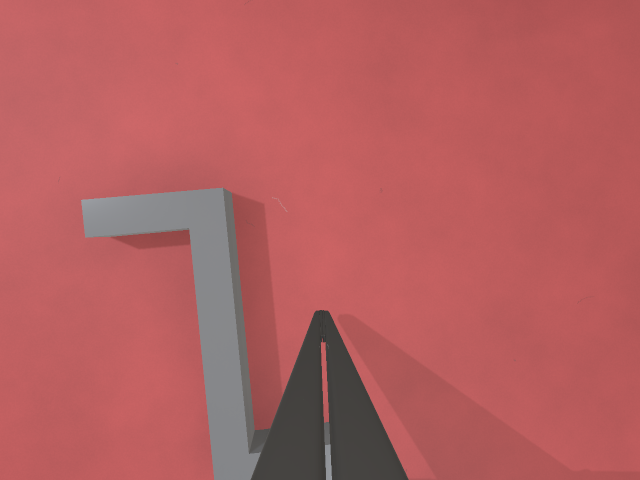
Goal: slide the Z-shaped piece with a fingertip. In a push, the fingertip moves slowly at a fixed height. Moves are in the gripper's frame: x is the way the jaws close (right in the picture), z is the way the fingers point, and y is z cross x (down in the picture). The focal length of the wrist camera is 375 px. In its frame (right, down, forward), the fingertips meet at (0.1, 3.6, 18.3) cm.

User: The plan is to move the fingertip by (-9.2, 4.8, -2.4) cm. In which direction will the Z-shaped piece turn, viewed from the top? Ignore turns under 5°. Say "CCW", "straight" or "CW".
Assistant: CW
